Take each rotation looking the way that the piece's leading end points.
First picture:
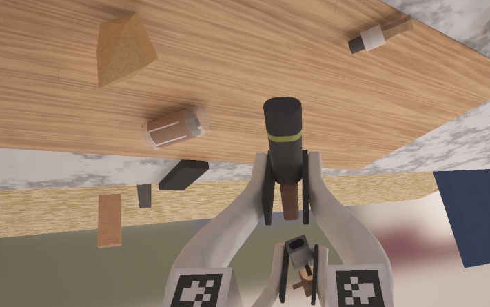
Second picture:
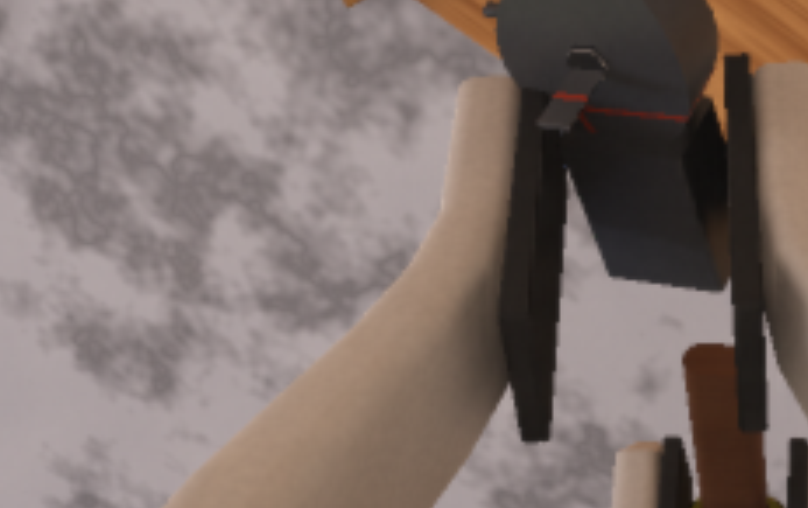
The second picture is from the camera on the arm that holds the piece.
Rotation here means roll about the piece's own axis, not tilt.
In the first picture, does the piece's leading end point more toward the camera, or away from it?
Toward
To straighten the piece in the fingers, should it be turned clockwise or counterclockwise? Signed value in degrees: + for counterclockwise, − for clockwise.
23
